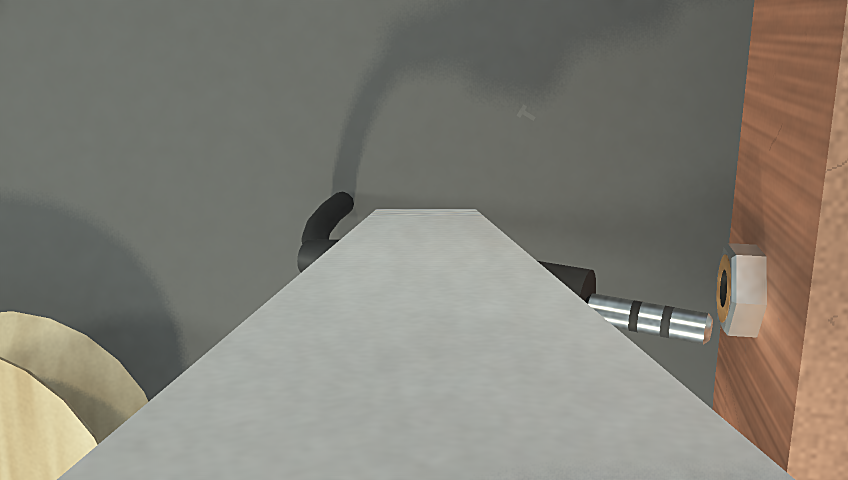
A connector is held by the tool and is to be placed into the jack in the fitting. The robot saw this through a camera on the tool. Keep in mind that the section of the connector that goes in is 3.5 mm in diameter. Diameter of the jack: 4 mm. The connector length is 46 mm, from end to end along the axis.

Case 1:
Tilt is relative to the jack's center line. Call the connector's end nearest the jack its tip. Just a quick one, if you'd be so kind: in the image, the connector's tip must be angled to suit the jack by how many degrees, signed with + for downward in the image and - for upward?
-6°

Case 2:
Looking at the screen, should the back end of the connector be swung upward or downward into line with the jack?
downward

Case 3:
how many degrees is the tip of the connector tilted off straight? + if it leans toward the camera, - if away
+15°

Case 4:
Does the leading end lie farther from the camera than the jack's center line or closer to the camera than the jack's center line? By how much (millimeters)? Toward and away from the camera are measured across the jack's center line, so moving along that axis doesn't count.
3.6 mm farther

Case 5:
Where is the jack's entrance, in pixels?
(723, 288)

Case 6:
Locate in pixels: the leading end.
(711, 329)

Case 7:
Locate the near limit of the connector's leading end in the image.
(710, 329)

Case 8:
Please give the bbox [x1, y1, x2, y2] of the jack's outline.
[720, 269, 727, 307]

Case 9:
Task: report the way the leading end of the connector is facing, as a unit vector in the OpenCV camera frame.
[0.91, 0.15, -0.39]

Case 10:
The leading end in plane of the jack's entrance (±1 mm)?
yes

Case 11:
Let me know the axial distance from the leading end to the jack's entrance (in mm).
0.5

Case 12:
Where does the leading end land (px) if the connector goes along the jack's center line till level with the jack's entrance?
(715, 330)

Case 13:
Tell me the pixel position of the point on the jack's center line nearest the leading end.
(719, 288)
